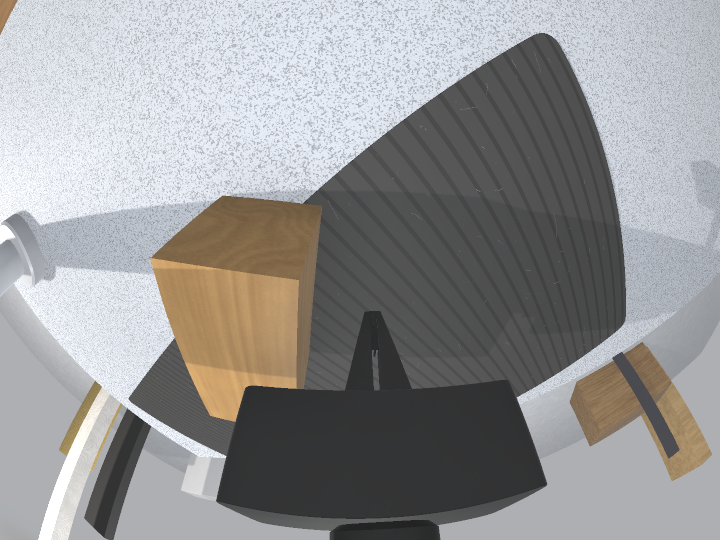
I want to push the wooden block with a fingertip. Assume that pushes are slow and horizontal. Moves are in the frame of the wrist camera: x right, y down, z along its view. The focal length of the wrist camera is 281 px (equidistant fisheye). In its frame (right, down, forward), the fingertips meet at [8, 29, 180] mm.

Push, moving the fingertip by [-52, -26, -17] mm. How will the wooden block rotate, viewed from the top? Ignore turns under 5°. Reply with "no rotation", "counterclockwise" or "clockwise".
counterclockwise

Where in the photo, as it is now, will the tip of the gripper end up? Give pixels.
[285, 275]

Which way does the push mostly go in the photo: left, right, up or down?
left

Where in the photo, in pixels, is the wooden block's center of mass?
[255, 323]

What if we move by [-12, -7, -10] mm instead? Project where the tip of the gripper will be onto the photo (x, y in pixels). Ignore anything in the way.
[353, 306]

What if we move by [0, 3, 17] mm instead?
[371, 315]
